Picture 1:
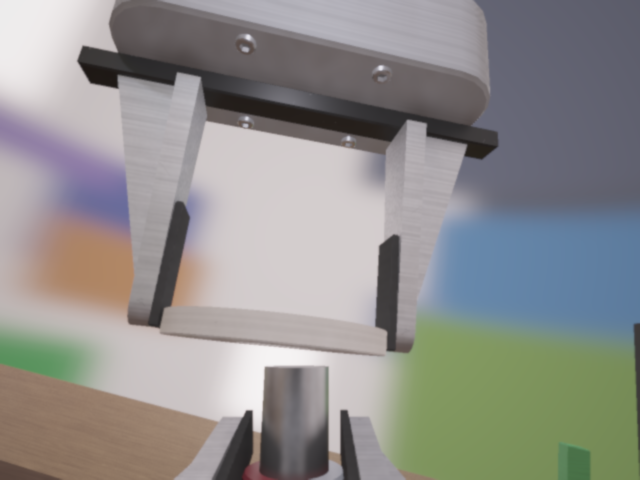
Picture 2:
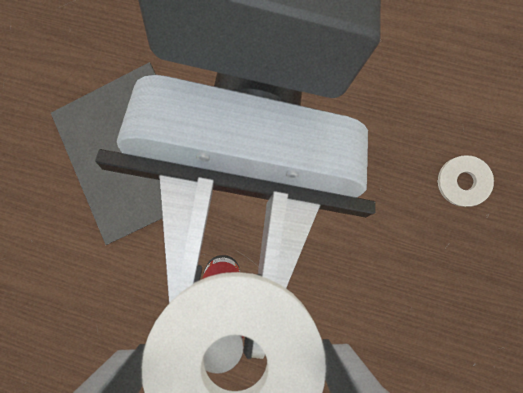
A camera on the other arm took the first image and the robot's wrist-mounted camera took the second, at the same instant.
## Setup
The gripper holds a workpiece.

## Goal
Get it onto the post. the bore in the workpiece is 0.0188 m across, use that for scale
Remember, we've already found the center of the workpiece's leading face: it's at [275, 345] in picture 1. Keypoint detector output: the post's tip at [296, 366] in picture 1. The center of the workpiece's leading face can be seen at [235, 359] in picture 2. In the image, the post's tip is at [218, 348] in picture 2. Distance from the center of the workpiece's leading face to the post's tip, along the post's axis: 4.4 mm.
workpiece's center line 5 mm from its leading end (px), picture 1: [277, 324]
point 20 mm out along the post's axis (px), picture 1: [298, 279]
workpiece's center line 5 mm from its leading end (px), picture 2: [234, 368]
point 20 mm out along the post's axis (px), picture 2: [216, 389]
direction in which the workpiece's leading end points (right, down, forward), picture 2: [-0.03, 0.01, 1.00]
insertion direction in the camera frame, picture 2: [-0.12, 0.01, 0.99]
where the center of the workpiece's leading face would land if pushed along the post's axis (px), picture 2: [235, 351]
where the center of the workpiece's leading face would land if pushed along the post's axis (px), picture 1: [274, 365]
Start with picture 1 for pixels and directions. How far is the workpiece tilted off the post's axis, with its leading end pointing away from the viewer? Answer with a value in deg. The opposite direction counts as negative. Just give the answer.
0
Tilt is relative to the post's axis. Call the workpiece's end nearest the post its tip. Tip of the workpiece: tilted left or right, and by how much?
Left by 5°
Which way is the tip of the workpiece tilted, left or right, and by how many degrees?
Left, 5 degrees
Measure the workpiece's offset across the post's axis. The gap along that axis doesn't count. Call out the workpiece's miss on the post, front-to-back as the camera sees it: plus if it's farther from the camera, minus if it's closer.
+0.7 mm
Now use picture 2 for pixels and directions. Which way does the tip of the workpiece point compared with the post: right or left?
Right
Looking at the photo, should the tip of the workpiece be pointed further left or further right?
It should be pointed further left.
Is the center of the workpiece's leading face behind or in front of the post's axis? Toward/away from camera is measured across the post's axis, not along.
behind
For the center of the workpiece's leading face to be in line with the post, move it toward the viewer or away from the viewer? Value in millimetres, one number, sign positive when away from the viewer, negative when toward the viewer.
-1.2
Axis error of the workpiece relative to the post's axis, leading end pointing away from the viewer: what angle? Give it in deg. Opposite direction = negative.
0
